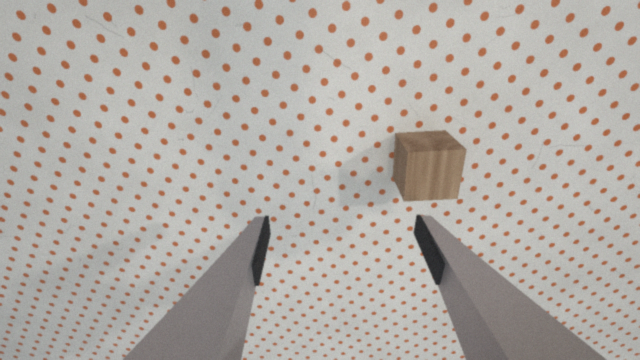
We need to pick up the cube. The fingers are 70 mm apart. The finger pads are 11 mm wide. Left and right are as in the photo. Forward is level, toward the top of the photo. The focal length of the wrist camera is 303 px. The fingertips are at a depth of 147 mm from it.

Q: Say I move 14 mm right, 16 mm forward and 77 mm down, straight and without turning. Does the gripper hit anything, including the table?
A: Yes

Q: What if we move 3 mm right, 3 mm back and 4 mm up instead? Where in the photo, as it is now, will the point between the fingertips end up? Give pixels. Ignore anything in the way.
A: [349, 233]

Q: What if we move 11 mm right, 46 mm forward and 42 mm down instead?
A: [361, 106]

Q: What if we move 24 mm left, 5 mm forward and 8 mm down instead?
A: [294, 206]
